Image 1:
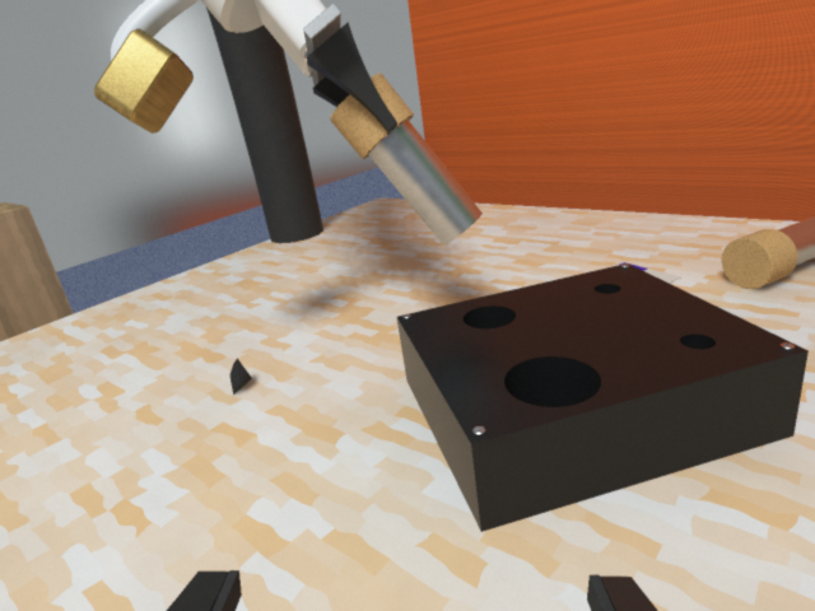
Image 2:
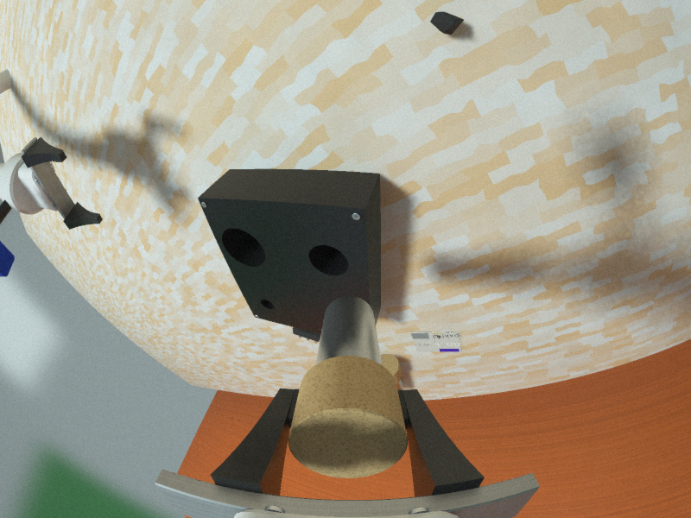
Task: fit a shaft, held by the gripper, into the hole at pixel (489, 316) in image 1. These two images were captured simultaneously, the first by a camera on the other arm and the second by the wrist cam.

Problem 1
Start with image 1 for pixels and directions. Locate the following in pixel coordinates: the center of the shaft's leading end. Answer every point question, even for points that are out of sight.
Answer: (462, 229)
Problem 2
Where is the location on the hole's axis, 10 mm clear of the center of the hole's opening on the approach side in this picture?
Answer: (487, 300)
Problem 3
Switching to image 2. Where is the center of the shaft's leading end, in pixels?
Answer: (349, 318)
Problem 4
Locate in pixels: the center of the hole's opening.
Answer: (328, 261)
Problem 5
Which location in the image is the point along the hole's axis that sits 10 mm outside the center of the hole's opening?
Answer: (323, 270)
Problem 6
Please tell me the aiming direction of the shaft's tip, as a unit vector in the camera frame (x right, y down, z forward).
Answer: [0.02, -0.26, 0.97]
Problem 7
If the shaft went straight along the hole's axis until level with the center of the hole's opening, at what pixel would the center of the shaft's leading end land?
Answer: (367, 265)
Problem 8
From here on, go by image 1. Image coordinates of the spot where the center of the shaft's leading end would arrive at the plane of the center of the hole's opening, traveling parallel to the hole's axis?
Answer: (469, 299)
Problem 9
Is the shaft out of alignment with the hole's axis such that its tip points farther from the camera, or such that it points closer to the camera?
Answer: closer
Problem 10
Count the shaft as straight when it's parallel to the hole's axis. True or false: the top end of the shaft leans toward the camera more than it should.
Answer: False
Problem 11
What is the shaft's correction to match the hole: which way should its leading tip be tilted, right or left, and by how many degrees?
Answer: Left, 33 degrees
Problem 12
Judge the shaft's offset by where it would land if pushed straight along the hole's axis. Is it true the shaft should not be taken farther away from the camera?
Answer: Yes
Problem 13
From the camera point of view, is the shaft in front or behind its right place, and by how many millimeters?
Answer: Behind, 26.8 mm
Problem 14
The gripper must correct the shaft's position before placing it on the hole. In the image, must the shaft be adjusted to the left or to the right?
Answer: To the right
